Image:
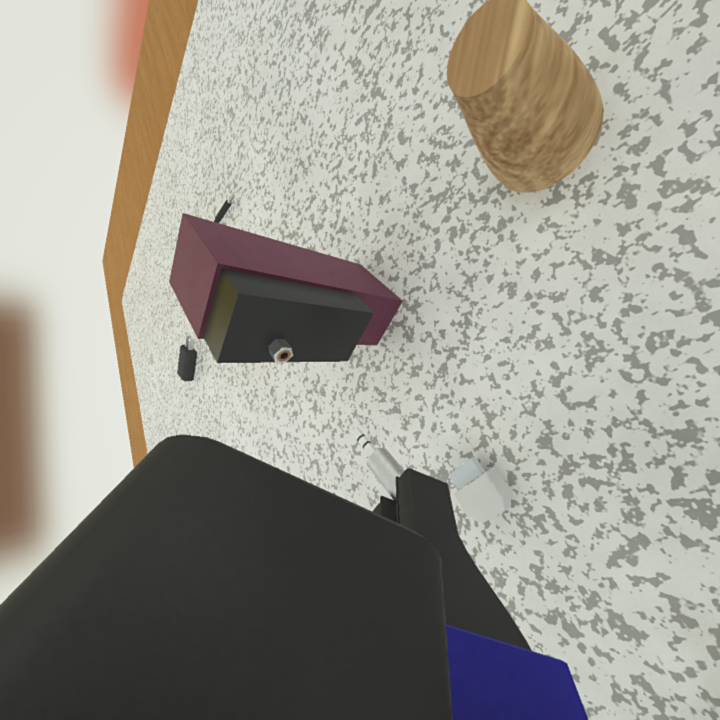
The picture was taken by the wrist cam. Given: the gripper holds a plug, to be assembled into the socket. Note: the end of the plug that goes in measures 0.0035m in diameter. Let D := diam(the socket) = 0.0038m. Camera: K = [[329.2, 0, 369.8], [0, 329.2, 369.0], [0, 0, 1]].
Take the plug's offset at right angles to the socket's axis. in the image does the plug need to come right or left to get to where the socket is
left
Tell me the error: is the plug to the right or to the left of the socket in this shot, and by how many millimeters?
To the right, 5.6 millimeters
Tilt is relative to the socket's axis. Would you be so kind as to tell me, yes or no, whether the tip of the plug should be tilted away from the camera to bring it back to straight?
No
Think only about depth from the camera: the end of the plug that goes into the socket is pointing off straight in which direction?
Away from the camera
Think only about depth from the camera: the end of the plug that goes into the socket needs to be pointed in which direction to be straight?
Toward the camera
